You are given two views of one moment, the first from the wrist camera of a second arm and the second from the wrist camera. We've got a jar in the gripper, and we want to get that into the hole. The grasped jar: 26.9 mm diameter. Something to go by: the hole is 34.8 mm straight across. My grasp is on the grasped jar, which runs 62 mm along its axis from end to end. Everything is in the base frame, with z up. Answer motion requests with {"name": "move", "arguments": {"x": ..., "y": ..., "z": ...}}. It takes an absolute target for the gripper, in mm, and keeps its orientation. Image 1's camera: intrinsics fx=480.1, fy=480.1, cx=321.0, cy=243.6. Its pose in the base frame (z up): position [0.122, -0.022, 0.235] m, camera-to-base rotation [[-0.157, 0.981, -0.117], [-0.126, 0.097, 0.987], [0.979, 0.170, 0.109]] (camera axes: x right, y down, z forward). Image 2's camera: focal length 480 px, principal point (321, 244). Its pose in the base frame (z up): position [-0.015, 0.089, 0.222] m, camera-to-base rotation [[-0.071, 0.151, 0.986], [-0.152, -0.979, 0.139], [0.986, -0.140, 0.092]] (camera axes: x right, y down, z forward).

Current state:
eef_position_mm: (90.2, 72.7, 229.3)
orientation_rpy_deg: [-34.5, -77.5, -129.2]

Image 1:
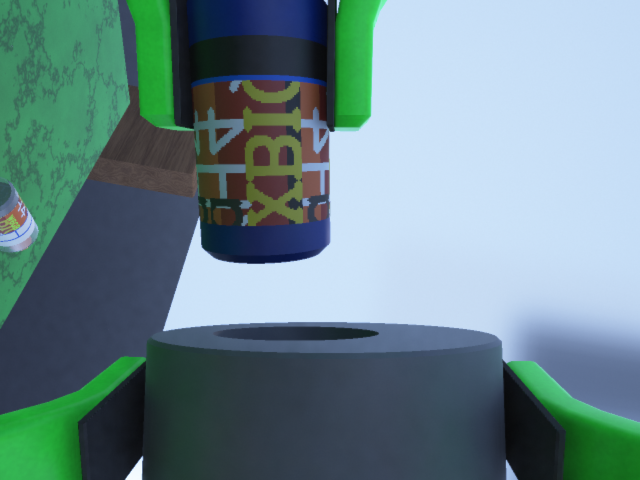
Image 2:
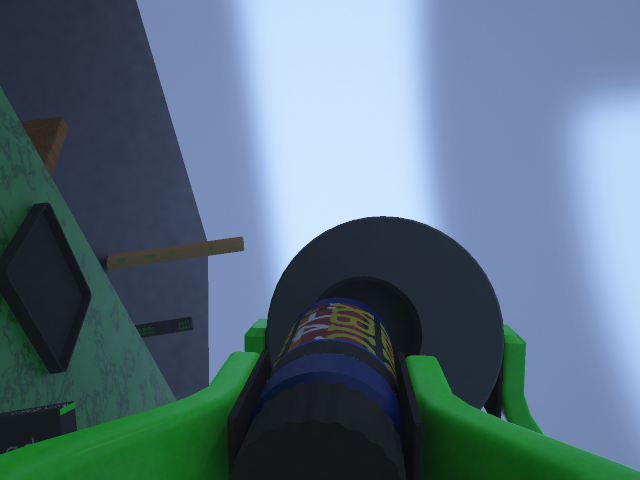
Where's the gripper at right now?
(90.2, 72.7, 229.3)
